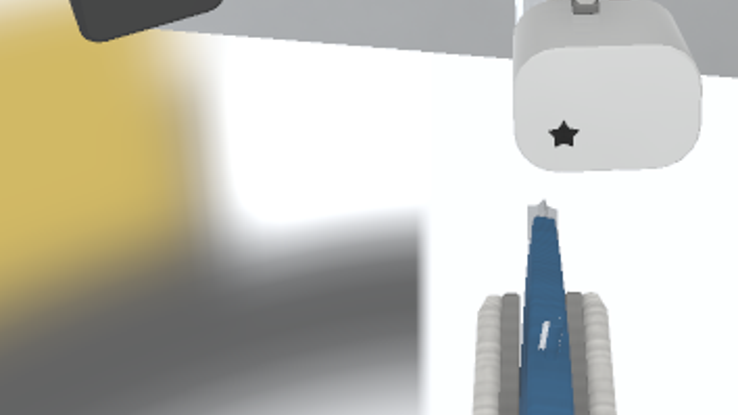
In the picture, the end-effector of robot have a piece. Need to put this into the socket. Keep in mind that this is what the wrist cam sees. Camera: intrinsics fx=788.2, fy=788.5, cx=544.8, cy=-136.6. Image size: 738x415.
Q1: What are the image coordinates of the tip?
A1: (541, 211)
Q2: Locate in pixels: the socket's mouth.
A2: (563, 135)
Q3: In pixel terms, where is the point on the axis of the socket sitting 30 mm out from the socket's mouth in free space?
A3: (579, 269)
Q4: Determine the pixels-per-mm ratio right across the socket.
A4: 6.3
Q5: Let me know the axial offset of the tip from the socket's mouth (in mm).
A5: 8.4 mm
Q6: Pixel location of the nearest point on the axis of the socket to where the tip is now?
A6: (567, 166)
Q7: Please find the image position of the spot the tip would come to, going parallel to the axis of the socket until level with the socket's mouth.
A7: (539, 177)
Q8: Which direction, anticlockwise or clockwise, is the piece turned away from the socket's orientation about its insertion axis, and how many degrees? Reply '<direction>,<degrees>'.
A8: clockwise,10.2
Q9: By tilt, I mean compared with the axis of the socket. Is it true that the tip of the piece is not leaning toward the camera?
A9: Yes
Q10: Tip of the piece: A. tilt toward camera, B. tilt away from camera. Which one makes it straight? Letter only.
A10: A
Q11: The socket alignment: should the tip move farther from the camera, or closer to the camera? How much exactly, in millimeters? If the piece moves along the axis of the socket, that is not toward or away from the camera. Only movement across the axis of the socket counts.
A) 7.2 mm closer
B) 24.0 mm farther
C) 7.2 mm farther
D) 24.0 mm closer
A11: A
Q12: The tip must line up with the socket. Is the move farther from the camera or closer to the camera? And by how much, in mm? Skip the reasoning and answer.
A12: Closer, 7.2 mm
